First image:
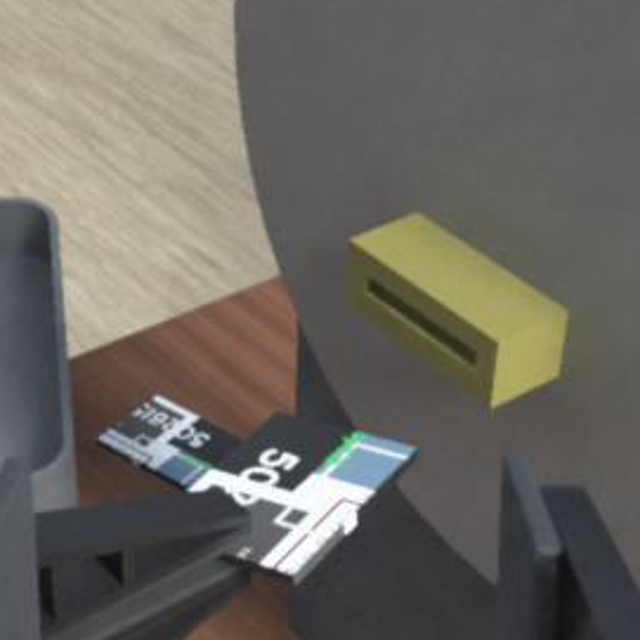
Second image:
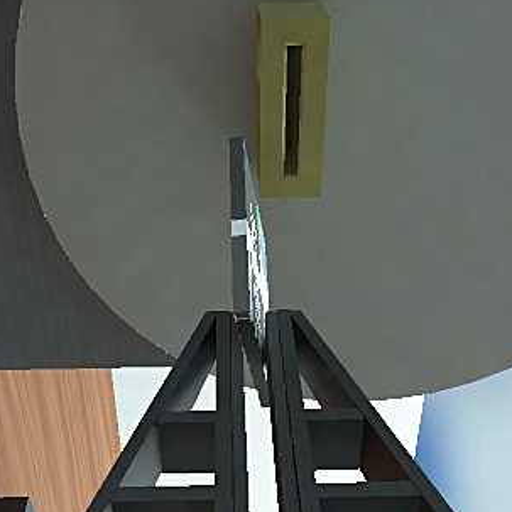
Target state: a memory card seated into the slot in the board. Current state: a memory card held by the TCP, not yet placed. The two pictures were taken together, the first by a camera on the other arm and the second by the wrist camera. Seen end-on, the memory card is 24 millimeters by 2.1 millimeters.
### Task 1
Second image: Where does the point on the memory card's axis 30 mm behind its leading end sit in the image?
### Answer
[255, 352]

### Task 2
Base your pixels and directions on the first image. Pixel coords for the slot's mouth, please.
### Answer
[418, 321]

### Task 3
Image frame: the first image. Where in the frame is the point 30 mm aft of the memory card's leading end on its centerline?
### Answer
[228, 547]

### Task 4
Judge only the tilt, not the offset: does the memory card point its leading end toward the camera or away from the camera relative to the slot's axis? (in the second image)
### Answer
Toward

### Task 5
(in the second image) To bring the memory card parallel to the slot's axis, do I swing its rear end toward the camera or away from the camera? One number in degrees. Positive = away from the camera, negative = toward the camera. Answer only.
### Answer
-19

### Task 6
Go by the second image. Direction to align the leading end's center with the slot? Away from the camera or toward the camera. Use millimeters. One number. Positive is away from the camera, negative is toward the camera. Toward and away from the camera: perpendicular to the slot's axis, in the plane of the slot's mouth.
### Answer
-5.0

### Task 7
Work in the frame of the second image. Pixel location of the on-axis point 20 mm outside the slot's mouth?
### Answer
[304, 157]

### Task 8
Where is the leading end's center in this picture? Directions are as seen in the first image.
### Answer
[346, 434]

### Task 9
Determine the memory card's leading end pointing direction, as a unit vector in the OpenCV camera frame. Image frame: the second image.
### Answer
[-0.02, -0.74, 0.67]

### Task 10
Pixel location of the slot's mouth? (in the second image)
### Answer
[292, 114]

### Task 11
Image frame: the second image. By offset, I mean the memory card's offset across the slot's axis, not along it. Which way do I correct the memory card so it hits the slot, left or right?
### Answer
right

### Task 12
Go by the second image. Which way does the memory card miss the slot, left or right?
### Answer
left

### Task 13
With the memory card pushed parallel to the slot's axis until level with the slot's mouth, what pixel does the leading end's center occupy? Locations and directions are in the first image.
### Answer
[442, 389]

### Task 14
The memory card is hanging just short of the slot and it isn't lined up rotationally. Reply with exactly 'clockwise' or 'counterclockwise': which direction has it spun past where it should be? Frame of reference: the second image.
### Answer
counterclockwise

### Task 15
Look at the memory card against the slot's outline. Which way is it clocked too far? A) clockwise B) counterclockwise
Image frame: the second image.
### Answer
B

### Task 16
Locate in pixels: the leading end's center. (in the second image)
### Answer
[248, 192]

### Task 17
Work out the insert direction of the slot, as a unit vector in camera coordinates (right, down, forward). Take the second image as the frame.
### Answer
[-0.02, -0.48, 0.88]

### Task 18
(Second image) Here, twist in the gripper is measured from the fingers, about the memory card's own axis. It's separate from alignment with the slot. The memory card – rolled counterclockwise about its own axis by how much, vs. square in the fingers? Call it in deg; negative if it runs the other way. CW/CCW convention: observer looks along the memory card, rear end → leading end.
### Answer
9

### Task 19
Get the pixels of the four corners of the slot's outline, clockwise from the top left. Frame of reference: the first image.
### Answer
[366, 278], [473, 353], [472, 368], [365, 292]

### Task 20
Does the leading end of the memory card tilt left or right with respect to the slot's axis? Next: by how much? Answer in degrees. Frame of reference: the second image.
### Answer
Right, 3 degrees

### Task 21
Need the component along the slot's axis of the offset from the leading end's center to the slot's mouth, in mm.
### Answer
18.6 mm

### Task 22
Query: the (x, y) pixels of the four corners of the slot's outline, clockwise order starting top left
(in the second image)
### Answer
[287, 46], [302, 46], [297, 175], [284, 175]

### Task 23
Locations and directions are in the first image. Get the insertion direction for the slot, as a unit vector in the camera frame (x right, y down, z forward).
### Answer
[0.79, -0.37, 0.48]

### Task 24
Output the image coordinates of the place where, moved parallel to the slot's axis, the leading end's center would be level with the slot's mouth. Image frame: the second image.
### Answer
[244, 148]

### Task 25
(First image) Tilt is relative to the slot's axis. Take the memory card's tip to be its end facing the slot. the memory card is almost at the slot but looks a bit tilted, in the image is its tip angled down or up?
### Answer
its tip is angled up.

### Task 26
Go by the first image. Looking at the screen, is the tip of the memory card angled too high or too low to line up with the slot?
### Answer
Too high
